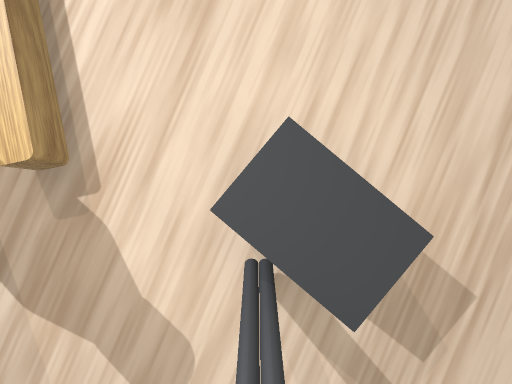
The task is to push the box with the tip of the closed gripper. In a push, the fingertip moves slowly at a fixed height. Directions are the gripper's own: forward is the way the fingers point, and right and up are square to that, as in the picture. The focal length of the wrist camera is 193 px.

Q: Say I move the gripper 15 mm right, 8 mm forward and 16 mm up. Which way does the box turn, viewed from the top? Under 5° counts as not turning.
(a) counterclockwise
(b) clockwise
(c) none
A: c
